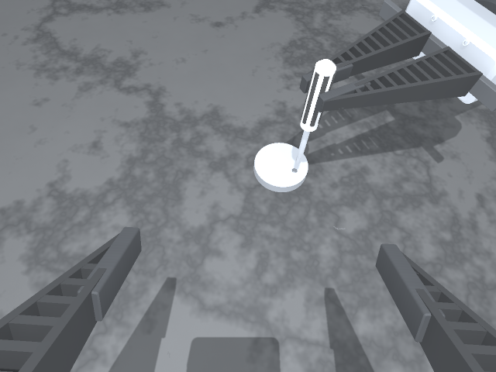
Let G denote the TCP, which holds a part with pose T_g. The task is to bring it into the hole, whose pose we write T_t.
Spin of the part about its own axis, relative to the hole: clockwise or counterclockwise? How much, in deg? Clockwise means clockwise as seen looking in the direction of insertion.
Hard to tell from this view: probably between 47° clockwise and 8° counterclockwise. A closer look or another angle would help.
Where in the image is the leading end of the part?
(298, 161)
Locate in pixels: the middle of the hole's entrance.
(294, 170)
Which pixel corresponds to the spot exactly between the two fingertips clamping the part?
(310, 94)
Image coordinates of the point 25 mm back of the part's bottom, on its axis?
(302, 145)
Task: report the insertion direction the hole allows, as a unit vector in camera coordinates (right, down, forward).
[-0.04, 0.52, 0.85]
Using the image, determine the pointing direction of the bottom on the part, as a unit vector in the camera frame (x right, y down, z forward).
[-0.04, 0.52, 0.85]
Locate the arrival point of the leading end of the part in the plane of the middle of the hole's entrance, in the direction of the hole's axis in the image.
(295, 171)
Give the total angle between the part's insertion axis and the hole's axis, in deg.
0
